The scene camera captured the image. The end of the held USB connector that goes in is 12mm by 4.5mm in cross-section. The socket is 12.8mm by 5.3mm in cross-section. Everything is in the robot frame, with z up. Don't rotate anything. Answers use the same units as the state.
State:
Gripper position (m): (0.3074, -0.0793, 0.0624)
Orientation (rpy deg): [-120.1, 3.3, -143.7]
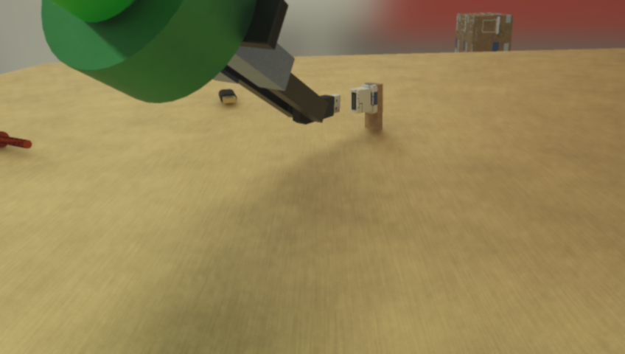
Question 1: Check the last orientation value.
[-120.1, 3.3, -143.7]

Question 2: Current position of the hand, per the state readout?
(0.3074, -0.0793, 0.0624)
